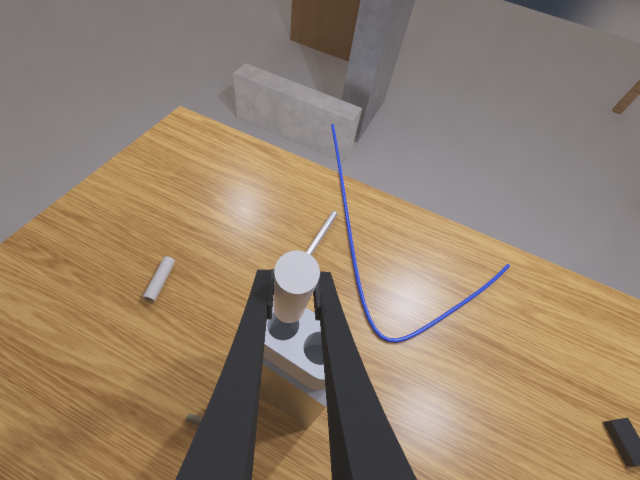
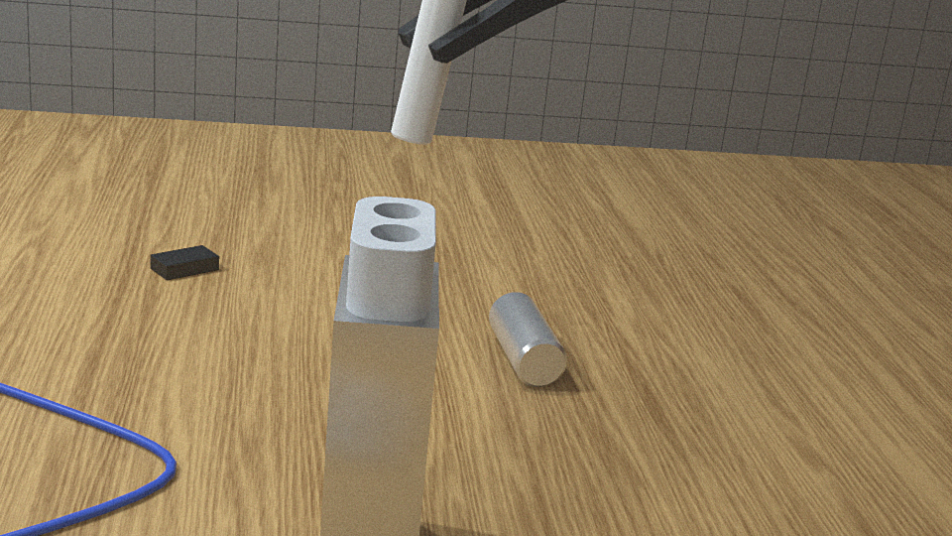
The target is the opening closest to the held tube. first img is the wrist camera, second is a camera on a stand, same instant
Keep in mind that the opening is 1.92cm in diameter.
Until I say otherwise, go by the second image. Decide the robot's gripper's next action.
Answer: Tilt the held tube's tail end 9 degrees to the left and 6 degrees toward the viewer, pivoting on its bottom. Shift the held tube 2.9 mm to the left and 4.2 mm toward the viewer. Then guide it straight in.
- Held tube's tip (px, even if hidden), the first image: (289, 307)
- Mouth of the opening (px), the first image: (283, 324)
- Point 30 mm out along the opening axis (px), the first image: (285, 303)
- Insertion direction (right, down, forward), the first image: [-0.12, 0.56, 0.82]
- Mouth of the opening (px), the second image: (395, 233)
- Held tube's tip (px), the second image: (410, 139)
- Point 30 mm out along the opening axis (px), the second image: (401, 158)
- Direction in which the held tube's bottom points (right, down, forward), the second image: [-0.25, 0.94, 0.25]
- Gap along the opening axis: 36.4 mm
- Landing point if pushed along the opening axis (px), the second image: (403, 229)
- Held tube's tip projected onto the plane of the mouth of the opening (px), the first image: (286, 332)
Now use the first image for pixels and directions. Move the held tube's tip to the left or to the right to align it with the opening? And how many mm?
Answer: Left, 2.3 mm
